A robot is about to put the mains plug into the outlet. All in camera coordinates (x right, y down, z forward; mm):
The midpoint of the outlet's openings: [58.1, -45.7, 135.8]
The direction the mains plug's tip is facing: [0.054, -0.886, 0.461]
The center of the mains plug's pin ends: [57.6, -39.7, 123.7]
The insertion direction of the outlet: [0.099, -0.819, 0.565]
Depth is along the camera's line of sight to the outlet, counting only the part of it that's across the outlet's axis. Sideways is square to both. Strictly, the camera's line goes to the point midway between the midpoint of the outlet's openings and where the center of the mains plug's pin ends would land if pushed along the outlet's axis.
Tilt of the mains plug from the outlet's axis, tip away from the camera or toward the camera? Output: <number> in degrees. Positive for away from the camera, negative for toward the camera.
-7.4
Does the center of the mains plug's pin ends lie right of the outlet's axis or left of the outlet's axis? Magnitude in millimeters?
right, 3.8 mm
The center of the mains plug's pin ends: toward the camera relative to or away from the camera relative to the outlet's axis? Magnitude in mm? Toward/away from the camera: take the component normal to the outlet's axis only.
toward, 5.4 mm
